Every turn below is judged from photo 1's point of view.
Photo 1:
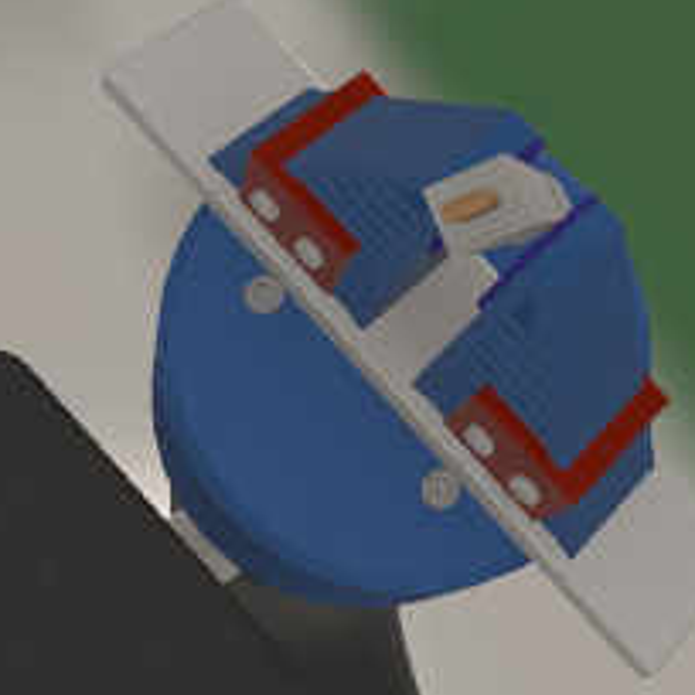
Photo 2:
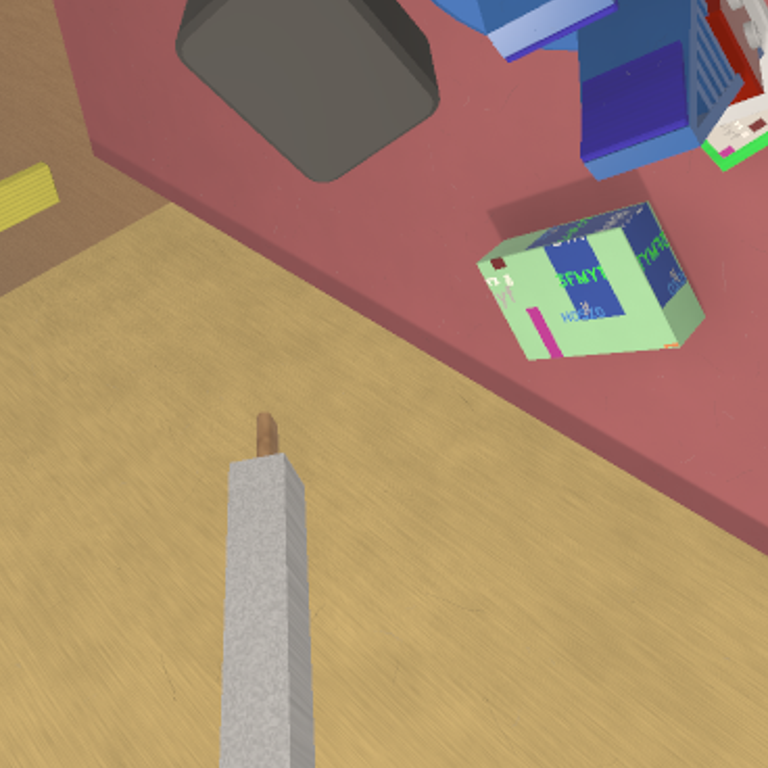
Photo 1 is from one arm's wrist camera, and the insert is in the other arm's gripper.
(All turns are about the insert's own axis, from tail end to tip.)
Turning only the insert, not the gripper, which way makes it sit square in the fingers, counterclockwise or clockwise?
Counterclockwise
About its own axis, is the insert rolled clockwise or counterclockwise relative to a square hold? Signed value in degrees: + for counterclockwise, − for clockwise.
-19.2
